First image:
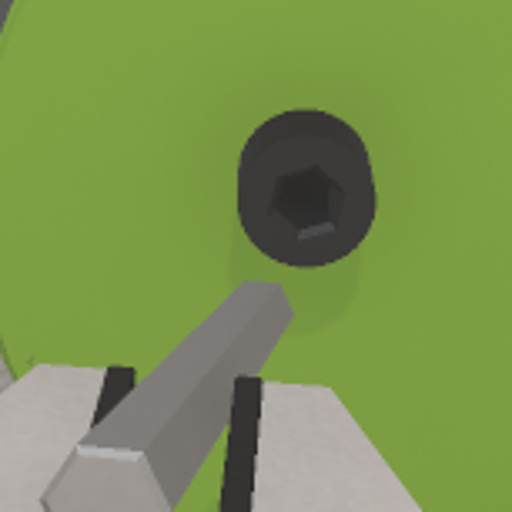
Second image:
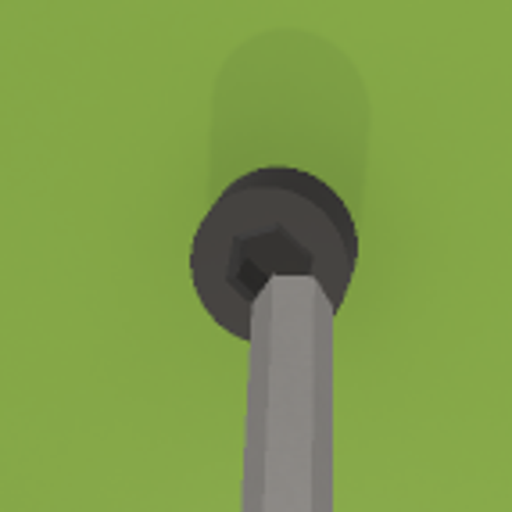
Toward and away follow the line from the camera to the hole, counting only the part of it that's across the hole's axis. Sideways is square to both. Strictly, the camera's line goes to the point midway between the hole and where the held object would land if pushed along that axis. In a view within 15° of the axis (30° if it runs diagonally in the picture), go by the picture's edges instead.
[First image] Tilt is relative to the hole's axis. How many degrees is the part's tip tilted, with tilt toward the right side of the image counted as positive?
4.9°

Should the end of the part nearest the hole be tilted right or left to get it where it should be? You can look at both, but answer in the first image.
left

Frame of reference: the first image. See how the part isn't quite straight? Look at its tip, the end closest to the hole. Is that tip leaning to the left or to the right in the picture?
Right

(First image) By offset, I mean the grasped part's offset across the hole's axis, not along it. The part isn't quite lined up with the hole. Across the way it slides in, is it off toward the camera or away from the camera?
away

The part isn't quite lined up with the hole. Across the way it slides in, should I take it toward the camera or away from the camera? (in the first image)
toward

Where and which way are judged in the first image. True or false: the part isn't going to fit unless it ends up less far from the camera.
True

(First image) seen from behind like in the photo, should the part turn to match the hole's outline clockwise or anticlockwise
anticlockwise

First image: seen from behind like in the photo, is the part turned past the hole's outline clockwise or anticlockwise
clockwise

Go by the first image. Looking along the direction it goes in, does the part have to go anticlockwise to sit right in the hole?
Yes

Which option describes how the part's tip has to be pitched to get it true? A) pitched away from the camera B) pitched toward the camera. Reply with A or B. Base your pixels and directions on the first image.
B

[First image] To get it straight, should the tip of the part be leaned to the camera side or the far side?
Lean it 18.1° to the camera side.

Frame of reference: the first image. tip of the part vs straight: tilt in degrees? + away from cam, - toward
+18.1°

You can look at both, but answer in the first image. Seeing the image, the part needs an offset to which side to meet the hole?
The right
